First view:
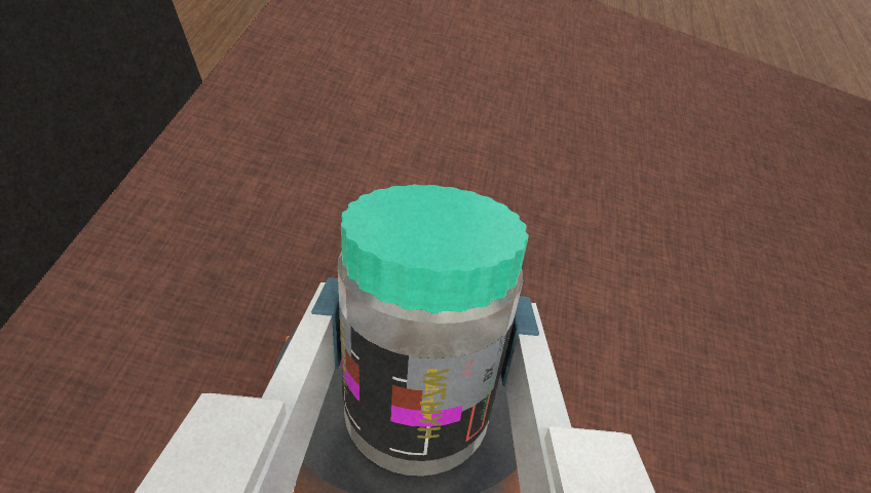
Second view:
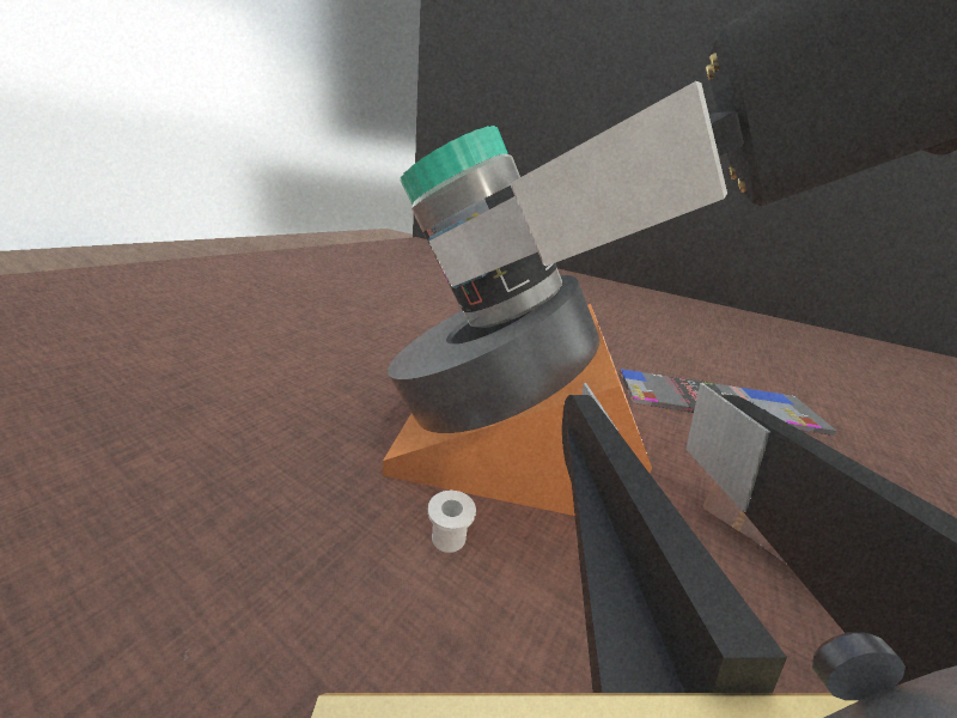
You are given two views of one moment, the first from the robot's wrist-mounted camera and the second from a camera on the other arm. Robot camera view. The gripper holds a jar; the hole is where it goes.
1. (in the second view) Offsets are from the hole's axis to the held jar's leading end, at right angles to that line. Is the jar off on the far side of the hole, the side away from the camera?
No

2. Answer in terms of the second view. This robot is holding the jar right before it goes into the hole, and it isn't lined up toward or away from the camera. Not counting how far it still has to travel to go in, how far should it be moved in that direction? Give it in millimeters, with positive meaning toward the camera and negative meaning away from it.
-5.9 mm

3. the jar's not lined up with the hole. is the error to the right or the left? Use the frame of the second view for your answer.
to the right
